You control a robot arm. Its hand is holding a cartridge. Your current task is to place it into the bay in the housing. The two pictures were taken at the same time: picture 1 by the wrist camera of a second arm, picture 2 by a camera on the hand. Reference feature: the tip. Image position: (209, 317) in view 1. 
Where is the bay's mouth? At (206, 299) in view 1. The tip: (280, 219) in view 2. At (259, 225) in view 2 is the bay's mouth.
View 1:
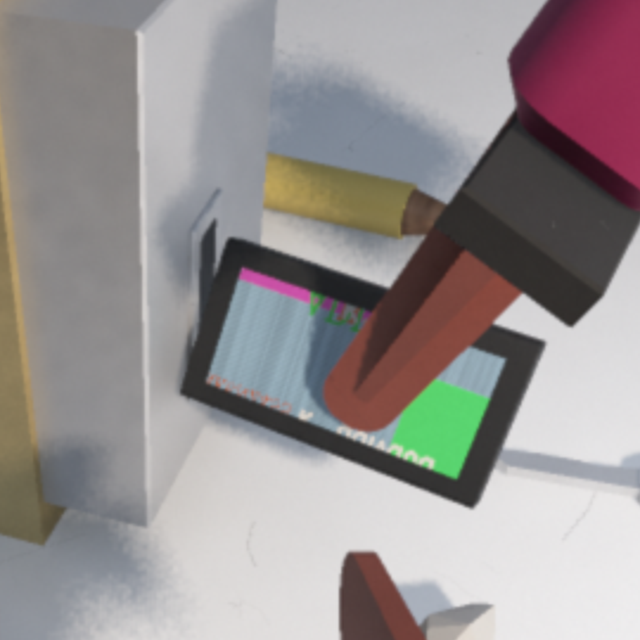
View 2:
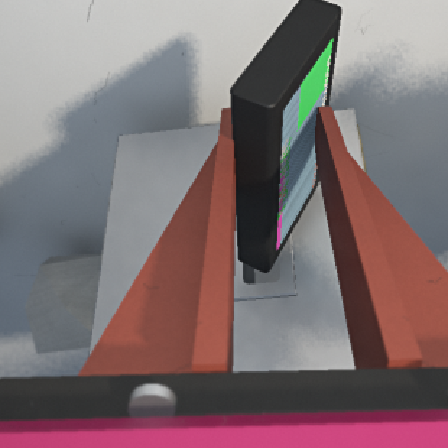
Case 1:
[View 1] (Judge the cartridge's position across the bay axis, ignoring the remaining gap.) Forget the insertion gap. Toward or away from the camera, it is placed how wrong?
Too much toward the camera
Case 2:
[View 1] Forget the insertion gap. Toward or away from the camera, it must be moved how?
Away from the camera
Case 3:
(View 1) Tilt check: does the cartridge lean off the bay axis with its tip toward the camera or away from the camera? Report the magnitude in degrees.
5° away
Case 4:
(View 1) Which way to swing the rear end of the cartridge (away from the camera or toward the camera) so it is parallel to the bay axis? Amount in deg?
5° away
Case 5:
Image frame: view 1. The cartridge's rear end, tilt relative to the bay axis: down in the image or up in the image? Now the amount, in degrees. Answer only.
8° down
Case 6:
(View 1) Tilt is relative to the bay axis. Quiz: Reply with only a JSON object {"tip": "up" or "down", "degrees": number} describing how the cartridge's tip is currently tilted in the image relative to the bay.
{"tip": "up", "degrees": 8}
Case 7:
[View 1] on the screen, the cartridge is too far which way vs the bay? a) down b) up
a
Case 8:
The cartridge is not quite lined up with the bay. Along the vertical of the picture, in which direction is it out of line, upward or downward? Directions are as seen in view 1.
Downward
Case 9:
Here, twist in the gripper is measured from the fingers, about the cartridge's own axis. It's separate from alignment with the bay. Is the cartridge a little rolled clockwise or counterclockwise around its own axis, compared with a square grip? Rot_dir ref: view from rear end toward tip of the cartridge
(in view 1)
Clockwise
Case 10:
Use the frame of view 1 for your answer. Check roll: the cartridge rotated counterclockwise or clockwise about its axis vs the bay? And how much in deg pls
30° clockwise
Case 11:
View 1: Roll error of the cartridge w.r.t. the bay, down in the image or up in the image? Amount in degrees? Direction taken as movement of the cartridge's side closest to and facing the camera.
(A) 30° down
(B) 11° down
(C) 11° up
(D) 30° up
D
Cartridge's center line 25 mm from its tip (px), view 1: (322, 358)
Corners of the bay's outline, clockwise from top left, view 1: (216, 214), (212, 352), (197, 378), (200, 239)
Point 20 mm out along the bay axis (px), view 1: (299, 318)
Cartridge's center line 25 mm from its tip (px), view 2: (283, 163)
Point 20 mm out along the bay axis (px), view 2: (248, 188)
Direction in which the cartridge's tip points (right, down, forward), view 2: [0.00, 0.66, 0.75]
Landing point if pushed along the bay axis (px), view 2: (281, 223)
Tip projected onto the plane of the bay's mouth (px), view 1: (197, 314)
